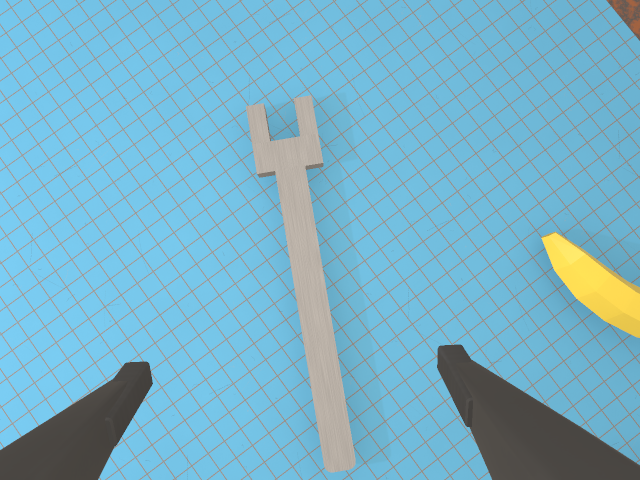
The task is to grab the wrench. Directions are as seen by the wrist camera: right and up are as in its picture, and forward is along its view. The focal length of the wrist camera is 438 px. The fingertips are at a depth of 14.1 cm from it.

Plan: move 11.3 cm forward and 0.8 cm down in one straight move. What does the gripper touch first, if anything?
Nothing
